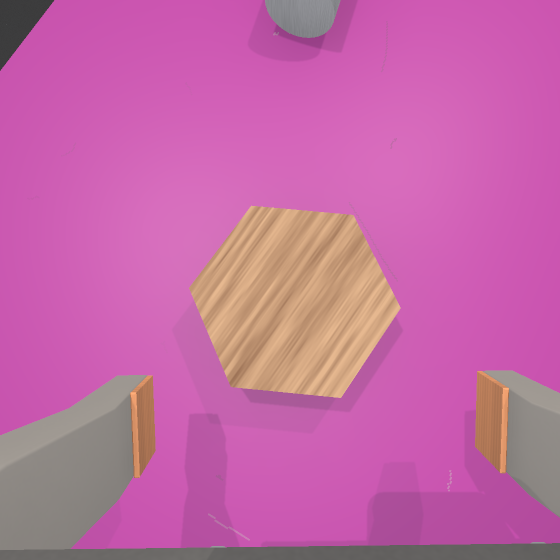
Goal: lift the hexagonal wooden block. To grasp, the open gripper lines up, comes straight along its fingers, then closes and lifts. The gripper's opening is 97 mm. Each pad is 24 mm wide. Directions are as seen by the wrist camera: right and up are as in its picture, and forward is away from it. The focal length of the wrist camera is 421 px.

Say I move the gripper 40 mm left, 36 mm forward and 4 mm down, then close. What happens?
A finger hits the hexagonal wooden block on the way in.
